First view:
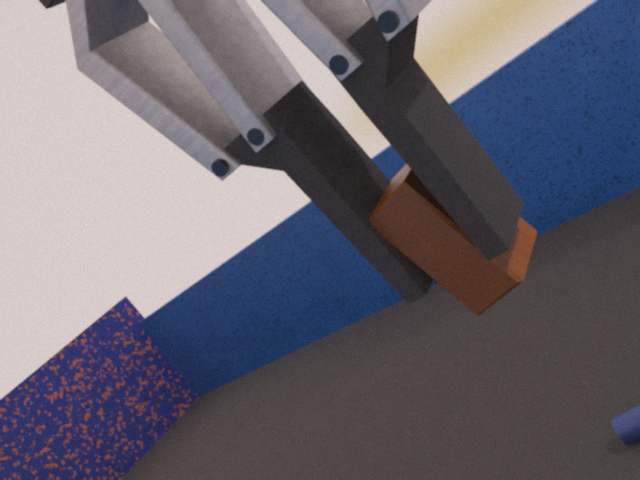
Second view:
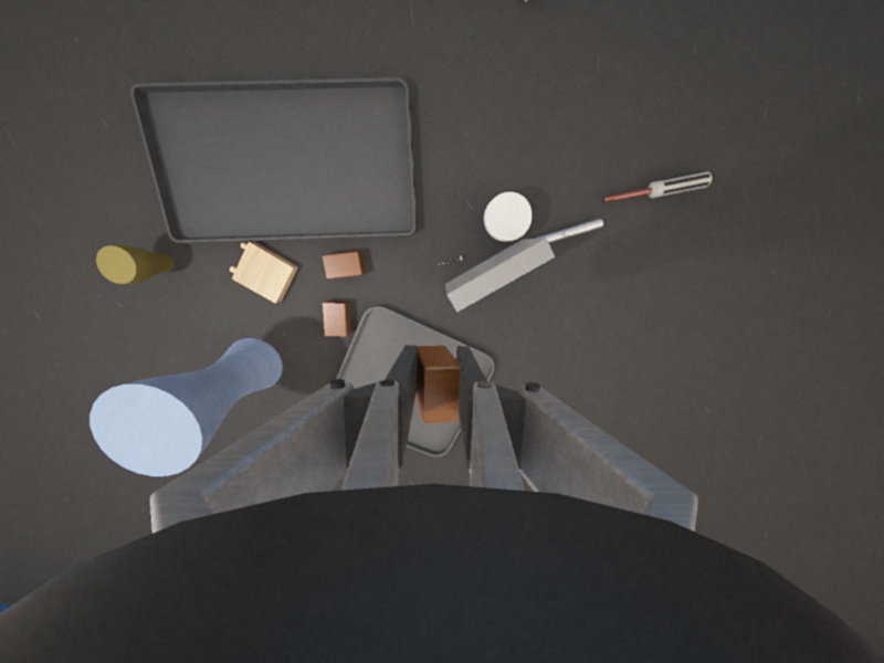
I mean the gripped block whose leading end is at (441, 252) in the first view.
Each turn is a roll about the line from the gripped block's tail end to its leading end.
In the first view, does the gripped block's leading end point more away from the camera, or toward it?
toward
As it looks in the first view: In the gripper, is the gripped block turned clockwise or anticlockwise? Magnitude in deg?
anticlockwise, 11°
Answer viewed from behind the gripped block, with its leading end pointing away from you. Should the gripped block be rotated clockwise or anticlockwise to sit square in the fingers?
anticlockwise
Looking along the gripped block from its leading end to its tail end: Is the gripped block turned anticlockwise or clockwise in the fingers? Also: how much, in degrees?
anticlockwise, 11°
